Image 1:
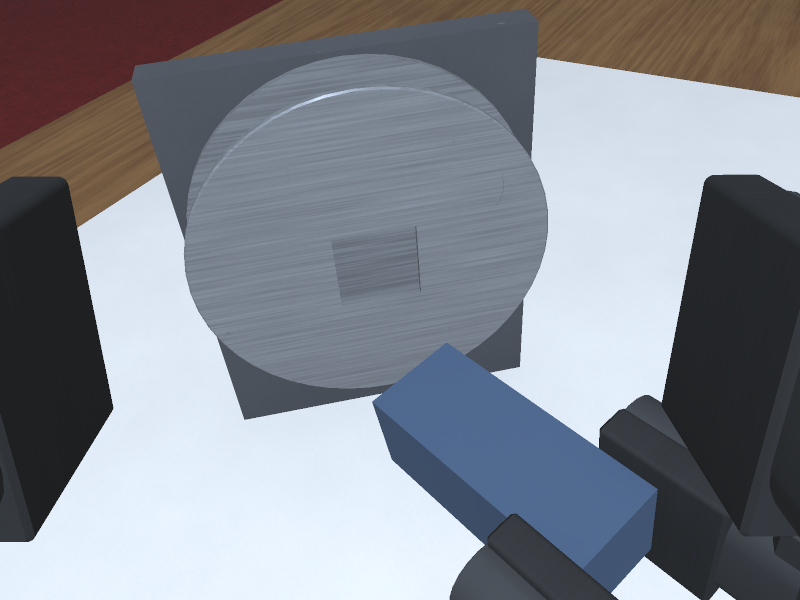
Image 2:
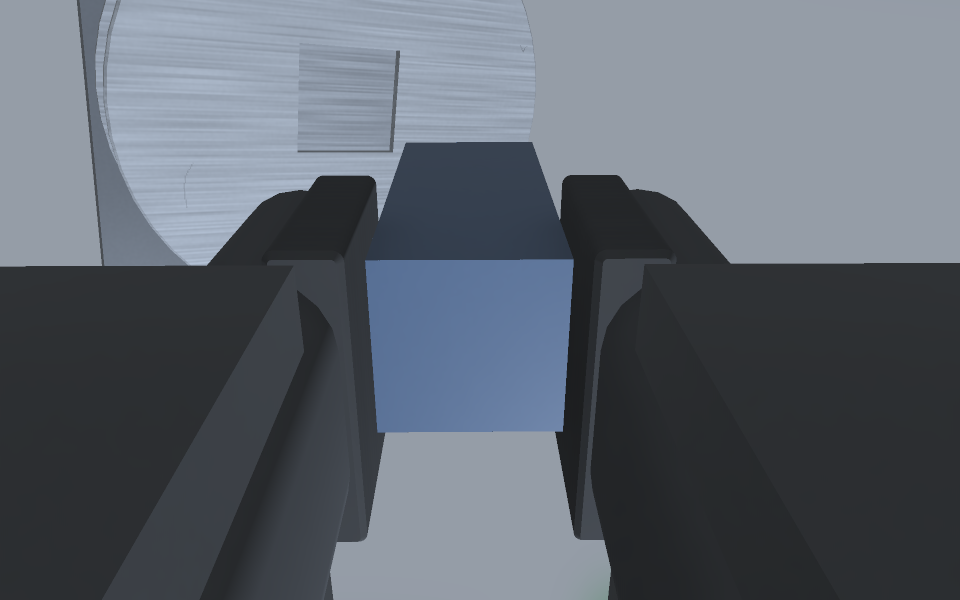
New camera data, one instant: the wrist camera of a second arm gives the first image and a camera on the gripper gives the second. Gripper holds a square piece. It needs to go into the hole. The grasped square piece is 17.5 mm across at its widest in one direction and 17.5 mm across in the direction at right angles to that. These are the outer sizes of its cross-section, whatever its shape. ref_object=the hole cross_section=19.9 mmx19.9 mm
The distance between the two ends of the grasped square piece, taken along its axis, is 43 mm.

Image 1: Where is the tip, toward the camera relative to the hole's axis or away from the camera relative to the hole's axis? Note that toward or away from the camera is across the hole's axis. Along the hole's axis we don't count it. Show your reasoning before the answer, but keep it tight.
Image 1: tip at [418, 402], hole at [378, 267]
Image 2: tip at [469, 202], hole at [349, 101]
Let g be the gap along the axis, d the offset away from image 1's camera, and s the offset to the right in image 1
s ≈ 0.6 mm
In image 1 it looks 25.5 mm out along the axis: 0.62 g + 0.79 d = 25.5
In image 2 it looks 20.9 mm out along the axis: 0.39 g - 0.46 d - 0.8 s = 20.9
Solving: g = 48.2 mm, d = -5.6 mm
Answer: Toward
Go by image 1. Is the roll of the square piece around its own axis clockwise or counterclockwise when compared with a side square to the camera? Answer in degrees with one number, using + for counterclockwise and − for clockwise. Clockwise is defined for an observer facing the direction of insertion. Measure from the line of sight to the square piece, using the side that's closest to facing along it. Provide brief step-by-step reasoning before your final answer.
Across its tip, its midline runs from [382, 432] to [453, 373]
Square to the camera, that would run from [388, 440] to [448, 364]
So it's rolled about 22° clockwise
Answer: -22
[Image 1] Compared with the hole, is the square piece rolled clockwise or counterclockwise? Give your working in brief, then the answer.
Across its tip, its midline runs from [382, 432] to [453, 373]
Matched to the hole, that would run from [381, 428] to [453, 377]
So it's rolled about 7° counterclockwise
Answer: Counterclockwise
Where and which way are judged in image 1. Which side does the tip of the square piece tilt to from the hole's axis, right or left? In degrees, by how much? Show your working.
Tip at [418, 402]
30 mm back along its center line: [546, 504]
If it were straight, that would be at [460, 550]
The difference has a component of 96.4 px right
At about 6.56 px/mm, that's 96.4 / 6.56 = 14.7 mm
Its tail end leans asin(14.7 / 30) = 29° that way, so its tip points left
Answer: Left, 29 degrees
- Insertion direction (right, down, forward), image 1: [-0.18, -0.63, 0.75]
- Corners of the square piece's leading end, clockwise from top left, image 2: [405, 142], [532, 142], [528, 259], [410, 259]
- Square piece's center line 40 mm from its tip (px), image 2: [469, 334]
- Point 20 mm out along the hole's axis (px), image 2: [391, 122]
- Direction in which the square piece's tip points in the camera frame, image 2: [-0.01, -0.43, 0.90]
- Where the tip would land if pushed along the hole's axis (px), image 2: [348, 131]
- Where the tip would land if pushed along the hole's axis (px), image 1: [375, 248]
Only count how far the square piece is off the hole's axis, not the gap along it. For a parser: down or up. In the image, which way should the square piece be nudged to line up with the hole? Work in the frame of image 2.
up
